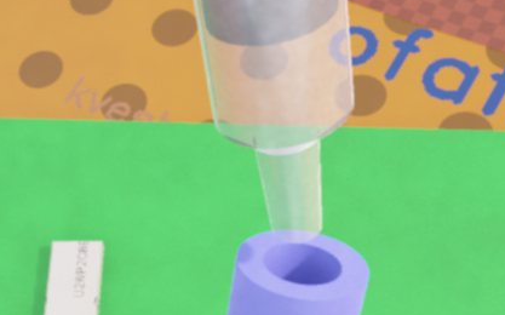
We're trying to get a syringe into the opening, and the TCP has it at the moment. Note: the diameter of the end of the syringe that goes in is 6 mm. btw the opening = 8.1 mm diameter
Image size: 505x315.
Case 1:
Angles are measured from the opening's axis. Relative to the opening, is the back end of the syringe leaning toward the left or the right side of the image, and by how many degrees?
Toward the left side, 13 degrees

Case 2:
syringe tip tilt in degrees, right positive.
13

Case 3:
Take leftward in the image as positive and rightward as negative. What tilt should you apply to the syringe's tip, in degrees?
13°

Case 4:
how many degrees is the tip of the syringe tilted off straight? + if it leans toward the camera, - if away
-11°

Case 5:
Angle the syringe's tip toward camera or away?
toward

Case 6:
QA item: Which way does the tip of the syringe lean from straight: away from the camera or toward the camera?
The tip leans 11° away from the camera.

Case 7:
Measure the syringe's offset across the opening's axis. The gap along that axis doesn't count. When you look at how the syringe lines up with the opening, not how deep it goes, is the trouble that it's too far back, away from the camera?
No

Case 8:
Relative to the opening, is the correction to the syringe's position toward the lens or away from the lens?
Away from the lens

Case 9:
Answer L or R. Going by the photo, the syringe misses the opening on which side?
L

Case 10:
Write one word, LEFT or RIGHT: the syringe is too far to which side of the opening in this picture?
LEFT
